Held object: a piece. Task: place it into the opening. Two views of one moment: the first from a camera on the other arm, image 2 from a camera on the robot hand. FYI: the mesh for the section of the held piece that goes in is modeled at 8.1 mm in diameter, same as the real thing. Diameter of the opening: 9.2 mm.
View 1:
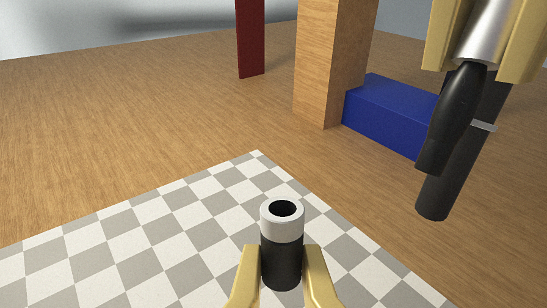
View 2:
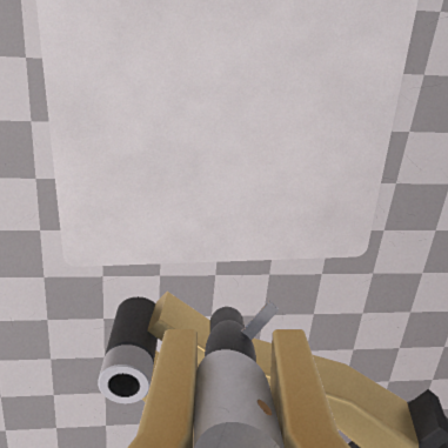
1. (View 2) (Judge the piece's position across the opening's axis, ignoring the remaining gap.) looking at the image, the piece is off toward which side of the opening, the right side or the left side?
the right side

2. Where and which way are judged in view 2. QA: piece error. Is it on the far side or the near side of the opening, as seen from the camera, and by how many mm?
Near side, 37 mm

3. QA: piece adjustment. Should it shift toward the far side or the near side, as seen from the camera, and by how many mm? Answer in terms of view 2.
Far side, 37 mm

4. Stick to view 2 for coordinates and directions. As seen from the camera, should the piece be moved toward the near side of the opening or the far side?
far

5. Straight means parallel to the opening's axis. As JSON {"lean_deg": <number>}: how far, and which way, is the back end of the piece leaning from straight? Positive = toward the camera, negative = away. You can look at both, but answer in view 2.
{"lean_deg": 21}
